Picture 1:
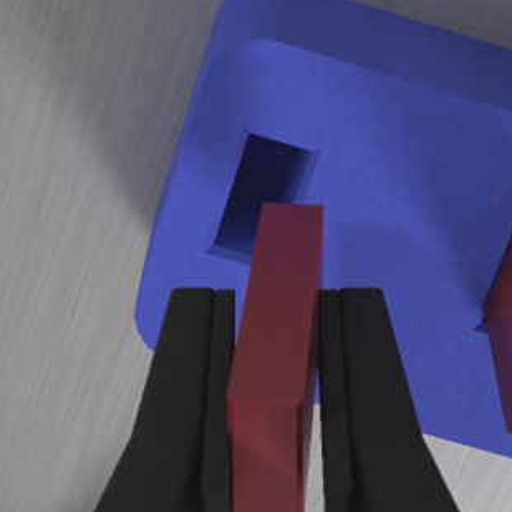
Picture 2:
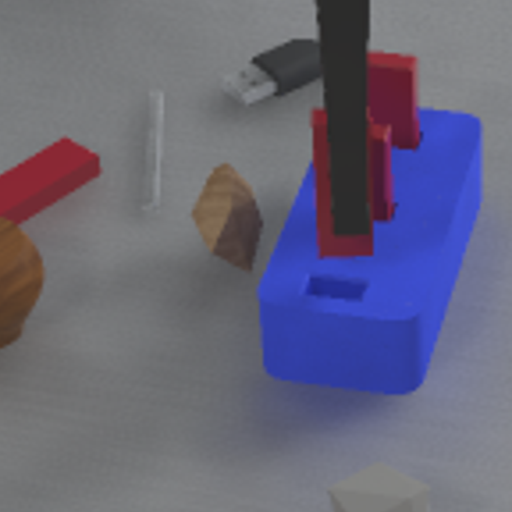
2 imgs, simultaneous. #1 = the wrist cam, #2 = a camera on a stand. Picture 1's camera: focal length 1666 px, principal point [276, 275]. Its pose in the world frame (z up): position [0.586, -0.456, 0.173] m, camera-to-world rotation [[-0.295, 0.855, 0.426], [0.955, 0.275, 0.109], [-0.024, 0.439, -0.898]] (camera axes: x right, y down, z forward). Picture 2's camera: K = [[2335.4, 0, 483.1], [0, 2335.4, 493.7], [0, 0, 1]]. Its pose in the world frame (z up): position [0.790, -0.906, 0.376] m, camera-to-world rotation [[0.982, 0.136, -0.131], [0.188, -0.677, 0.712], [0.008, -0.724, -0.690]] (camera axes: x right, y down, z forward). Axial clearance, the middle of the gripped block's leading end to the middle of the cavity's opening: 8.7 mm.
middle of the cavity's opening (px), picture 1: [261, 201]
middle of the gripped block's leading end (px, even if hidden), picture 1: [293, 259]
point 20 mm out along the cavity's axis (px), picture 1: [255, 275]
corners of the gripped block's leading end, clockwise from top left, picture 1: [268, 205], [319, 207], [317, 311], [268, 309]
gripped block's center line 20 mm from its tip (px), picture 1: [282, 342]
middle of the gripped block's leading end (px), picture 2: [345, 250]
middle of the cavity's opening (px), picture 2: [334, 286]
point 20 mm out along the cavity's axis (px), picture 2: [331, 225]
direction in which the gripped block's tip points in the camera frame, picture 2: [-0.02, 0.69, 0.72]
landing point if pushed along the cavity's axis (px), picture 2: [346, 276]
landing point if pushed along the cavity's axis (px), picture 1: [294, 228]
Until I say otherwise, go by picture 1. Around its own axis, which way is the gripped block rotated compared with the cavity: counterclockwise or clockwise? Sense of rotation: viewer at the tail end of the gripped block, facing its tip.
counterclockwise
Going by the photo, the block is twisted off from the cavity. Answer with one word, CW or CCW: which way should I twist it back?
CW
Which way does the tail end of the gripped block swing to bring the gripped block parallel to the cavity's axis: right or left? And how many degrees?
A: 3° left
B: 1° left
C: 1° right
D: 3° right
D
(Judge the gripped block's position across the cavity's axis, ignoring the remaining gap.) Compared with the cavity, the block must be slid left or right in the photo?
Left
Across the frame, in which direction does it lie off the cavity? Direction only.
right
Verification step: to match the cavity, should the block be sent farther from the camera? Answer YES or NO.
NO
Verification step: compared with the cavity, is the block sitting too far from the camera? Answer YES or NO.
YES
